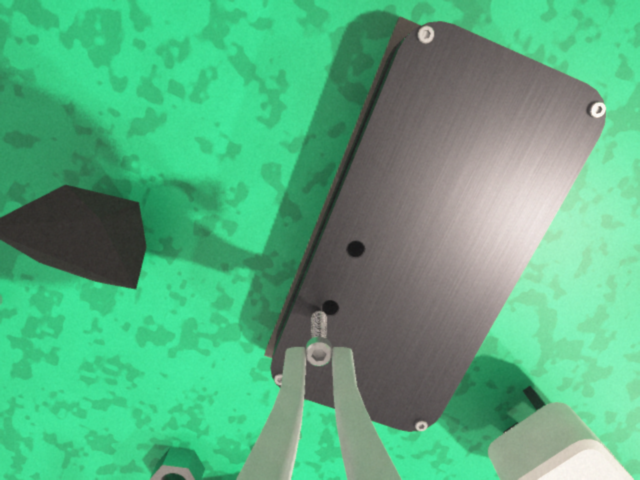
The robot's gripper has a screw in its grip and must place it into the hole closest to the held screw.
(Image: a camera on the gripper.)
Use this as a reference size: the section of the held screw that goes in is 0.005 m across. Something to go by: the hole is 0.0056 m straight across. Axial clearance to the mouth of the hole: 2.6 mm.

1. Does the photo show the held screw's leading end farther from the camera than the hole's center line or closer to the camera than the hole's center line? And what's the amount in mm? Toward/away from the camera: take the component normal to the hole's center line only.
1.9 mm farther

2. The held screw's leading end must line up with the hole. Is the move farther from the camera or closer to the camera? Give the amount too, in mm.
1.9 mm closer
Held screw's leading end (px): [318, 317]
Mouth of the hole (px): [330, 308]
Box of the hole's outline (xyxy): [321, 300, 338, 315]
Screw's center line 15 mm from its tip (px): [318, 340]
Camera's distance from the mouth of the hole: 14.5 cm
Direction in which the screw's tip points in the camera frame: [0.00, -0.29, 0.96]
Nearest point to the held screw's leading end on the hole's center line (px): [330, 311]
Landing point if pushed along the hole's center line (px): [318, 313]
